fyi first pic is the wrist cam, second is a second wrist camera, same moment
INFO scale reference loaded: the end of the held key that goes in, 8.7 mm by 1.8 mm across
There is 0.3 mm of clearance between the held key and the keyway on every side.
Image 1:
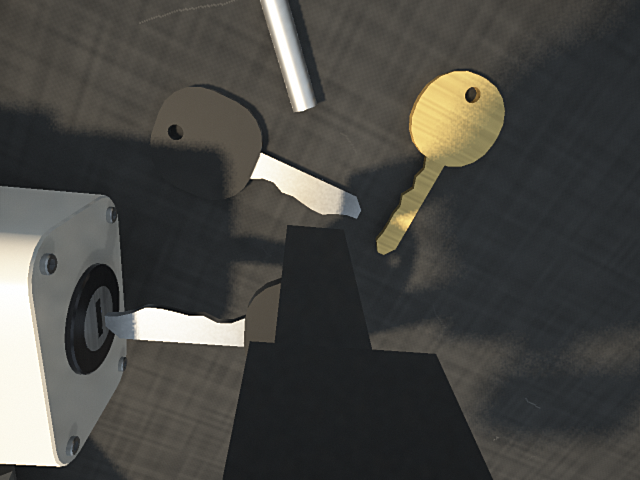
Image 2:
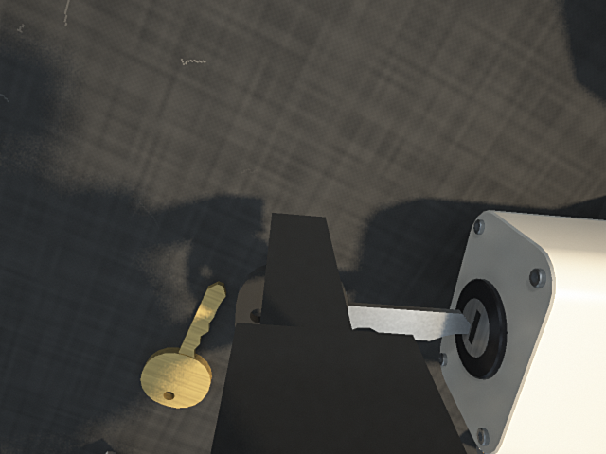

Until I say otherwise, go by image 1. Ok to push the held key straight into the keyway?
Yes. It's lined up and straight, so guide it straight in.
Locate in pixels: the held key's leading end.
(106, 319)
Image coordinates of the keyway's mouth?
(99, 318)
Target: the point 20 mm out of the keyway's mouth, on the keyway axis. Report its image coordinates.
(187, 324)
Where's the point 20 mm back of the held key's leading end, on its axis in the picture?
(195, 325)
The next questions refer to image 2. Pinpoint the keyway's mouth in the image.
(474, 327)
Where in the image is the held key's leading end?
(468, 327)
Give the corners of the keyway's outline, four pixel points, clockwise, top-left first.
(477, 309), (481, 314), (471, 345), (468, 339)
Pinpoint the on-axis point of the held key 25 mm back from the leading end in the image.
(371, 320)
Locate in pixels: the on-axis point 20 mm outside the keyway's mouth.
(397, 322)
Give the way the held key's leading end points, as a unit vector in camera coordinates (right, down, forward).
[0.99, 0.08, 0.06]
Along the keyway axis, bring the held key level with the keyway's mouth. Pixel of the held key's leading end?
(474, 327)
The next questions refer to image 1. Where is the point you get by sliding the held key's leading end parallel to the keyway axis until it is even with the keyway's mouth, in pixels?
(98, 318)
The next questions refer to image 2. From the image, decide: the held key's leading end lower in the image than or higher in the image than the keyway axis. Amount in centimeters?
0.01 cm lower
